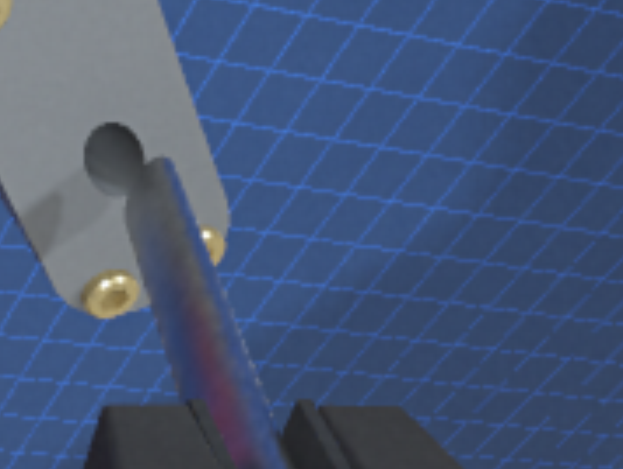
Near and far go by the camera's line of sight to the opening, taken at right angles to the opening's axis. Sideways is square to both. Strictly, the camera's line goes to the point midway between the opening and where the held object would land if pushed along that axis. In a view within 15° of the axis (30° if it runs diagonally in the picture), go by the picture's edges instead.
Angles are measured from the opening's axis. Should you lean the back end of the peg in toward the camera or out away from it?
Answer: away
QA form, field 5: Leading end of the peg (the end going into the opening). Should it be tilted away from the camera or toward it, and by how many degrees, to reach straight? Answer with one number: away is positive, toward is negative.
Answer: -15.5°
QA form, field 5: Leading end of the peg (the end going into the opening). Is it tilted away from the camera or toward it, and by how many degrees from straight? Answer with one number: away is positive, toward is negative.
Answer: 15.5°
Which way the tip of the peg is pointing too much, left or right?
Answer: It points too much to the right.
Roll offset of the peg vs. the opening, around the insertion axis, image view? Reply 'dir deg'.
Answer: cw 32.0
